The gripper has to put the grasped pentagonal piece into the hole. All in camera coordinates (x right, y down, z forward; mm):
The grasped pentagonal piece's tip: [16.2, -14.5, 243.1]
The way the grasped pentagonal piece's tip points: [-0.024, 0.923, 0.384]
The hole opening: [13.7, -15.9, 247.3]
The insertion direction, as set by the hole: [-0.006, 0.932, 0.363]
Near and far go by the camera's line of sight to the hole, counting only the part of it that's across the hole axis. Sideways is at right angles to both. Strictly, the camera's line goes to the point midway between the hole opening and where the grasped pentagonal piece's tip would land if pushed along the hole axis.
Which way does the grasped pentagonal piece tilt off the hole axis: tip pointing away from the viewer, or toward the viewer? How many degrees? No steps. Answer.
Away, 1°
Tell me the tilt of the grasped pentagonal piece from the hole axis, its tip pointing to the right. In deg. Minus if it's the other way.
-1
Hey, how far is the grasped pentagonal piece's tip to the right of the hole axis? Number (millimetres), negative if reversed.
3
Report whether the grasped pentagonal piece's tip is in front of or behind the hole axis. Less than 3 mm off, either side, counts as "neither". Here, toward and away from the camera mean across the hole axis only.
In front
